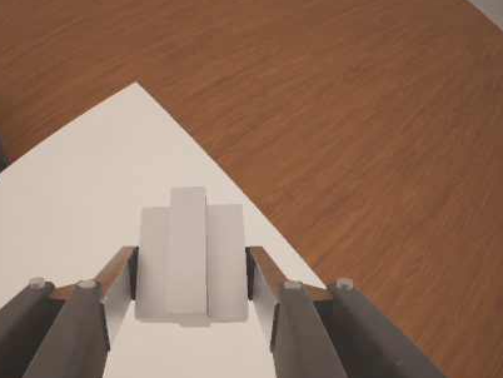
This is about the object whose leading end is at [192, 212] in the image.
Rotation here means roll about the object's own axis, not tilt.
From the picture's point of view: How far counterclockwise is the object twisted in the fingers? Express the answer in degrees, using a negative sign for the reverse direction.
+4.0

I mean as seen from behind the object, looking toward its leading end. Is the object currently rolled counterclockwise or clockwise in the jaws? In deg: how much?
counterclockwise, 4.0°

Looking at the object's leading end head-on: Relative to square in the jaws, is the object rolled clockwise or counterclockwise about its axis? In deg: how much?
clockwise, 4.0°

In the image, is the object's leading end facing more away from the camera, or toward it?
away
